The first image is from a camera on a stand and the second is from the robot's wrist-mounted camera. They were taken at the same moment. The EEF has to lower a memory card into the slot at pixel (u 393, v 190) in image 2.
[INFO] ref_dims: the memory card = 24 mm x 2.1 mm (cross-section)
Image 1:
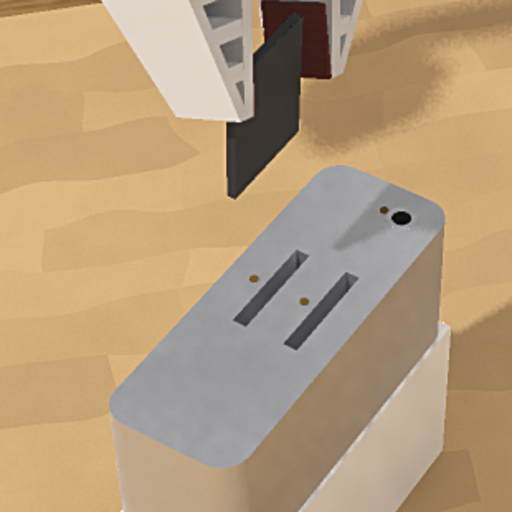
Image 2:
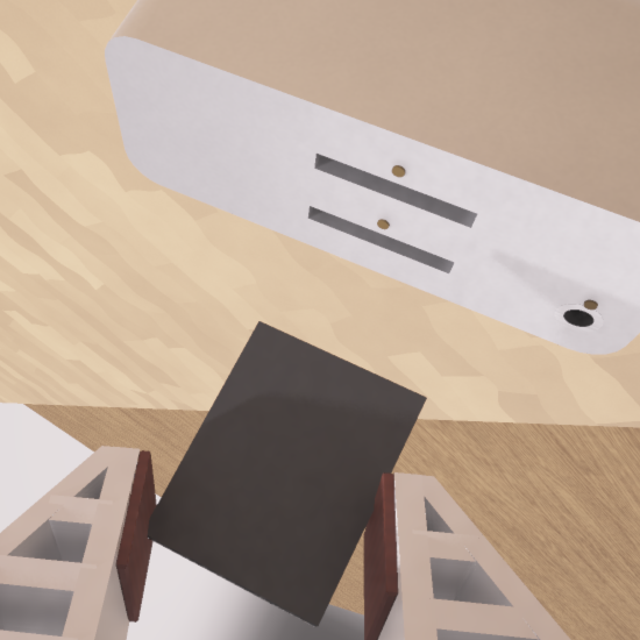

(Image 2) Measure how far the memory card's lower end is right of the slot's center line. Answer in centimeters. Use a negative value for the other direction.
0.39

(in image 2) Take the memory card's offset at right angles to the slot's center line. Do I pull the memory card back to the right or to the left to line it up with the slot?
left

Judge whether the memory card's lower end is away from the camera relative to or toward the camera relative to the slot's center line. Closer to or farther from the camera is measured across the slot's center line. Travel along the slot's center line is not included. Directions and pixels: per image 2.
Toward

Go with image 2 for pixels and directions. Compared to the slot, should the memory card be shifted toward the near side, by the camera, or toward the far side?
Toward the far side, 4.4 mm.

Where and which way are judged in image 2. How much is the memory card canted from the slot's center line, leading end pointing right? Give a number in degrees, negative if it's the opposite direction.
1.2

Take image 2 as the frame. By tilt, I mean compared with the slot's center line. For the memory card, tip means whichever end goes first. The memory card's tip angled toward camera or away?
toward

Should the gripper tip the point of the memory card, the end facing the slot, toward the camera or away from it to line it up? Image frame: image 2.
Away from it
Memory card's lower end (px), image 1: (263,163)
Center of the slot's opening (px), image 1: (271,287)
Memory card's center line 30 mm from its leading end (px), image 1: (264,55)
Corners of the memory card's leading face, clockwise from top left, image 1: (290,127), (298,131), (235,200), (226,196)
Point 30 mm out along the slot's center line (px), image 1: (268,185)
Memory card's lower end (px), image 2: (340,360)
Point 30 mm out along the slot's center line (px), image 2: (311,354)
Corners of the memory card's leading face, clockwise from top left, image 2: (259,319), (427,397), (424,402), (259,326)
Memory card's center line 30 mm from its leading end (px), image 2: (235,565)
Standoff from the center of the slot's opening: 3.09 cm
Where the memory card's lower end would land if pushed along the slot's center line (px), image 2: (426,183)
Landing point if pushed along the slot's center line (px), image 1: (267,268)
